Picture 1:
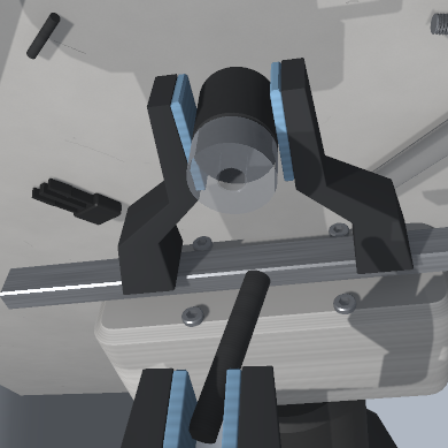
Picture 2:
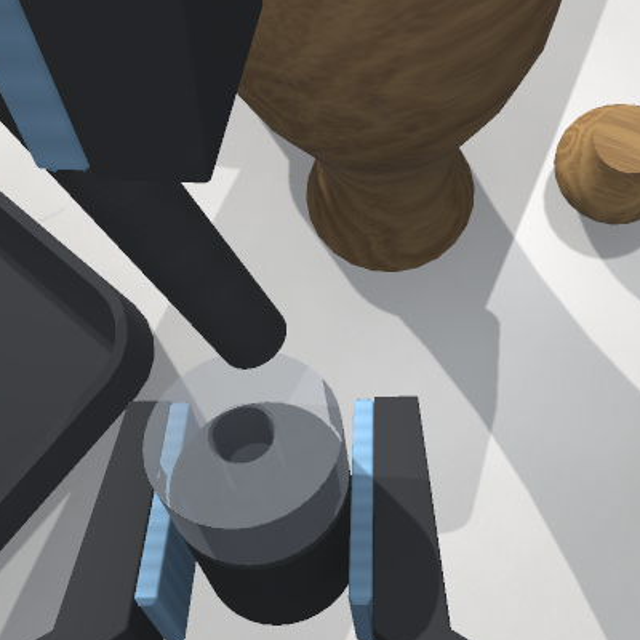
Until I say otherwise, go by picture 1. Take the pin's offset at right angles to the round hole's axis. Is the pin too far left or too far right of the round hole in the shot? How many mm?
Right, 5.1 mm
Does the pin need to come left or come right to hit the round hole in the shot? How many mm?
Left, 5.1 mm
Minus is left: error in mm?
5.1 mm
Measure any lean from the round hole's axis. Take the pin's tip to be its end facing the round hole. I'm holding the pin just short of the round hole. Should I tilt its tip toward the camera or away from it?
Away from the camera.
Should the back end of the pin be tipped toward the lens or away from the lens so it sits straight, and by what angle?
Toward the lens, 7°
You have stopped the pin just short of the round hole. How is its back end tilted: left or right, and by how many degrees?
Left, 14°
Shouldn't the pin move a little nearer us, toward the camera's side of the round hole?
Yes
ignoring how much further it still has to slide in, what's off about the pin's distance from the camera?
it's too far
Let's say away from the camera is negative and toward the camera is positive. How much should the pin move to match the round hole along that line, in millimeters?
+3.2 mm
